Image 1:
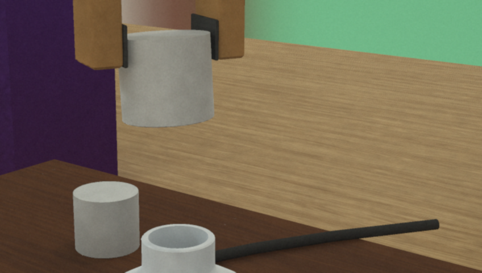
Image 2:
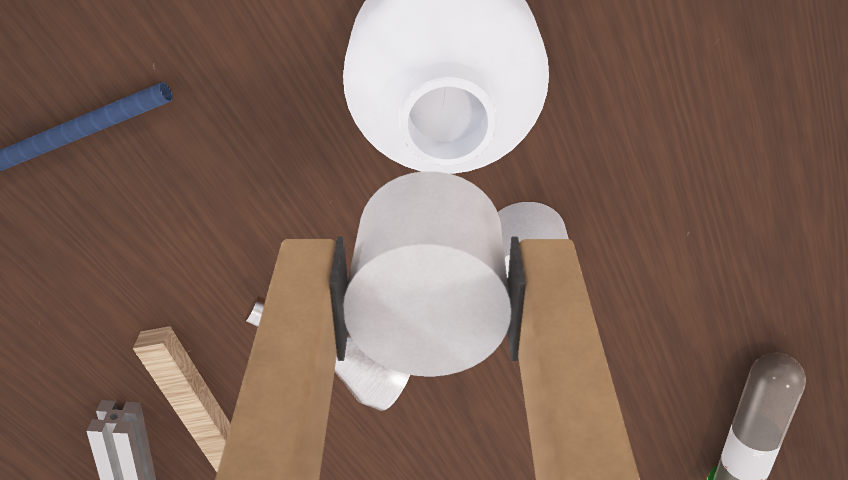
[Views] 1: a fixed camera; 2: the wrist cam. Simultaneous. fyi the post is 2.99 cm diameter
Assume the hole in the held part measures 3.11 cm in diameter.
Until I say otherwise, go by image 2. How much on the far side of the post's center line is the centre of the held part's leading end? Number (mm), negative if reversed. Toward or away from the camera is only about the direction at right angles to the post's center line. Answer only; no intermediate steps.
4

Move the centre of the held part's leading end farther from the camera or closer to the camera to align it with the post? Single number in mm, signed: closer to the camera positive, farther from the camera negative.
4

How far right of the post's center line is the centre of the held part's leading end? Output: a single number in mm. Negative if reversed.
-6

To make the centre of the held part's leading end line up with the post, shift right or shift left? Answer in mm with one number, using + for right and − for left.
6

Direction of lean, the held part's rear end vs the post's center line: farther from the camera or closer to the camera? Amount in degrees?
4° closer

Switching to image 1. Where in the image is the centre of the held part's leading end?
[168, 117]

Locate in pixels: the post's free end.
[178, 236]

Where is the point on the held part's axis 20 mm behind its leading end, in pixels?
[165, 66]

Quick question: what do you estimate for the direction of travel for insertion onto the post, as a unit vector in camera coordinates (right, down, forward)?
[-0.01, 0.96, 0.26]

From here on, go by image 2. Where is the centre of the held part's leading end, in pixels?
[430, 234]

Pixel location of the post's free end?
[447, 124]

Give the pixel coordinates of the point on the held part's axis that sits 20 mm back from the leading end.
[428, 281]

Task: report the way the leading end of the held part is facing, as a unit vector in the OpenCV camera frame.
[0.03, -0.54, 0.84]

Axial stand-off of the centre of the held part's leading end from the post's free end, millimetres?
51 mm

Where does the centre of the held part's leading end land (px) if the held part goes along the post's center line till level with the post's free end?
[429, 136]

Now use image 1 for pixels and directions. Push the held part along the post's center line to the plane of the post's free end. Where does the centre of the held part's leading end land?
[169, 242]
